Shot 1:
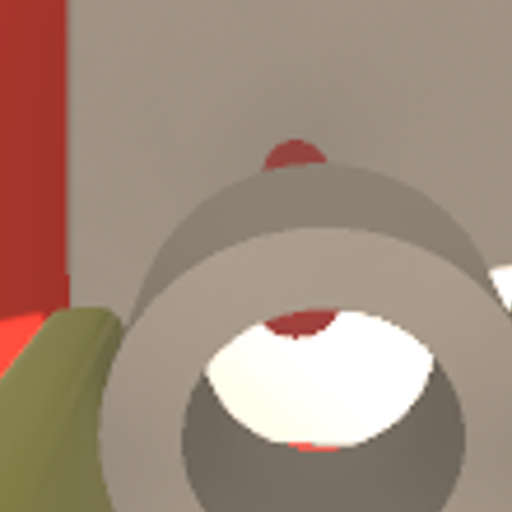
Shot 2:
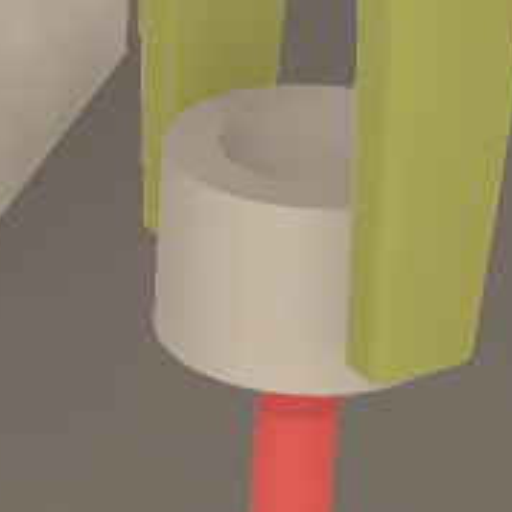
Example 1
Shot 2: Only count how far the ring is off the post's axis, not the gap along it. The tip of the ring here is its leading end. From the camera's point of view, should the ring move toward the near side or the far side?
Toward the far side.
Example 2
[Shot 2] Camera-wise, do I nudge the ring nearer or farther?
farther
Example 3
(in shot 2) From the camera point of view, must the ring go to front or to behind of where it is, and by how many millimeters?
To behind, 2 mm
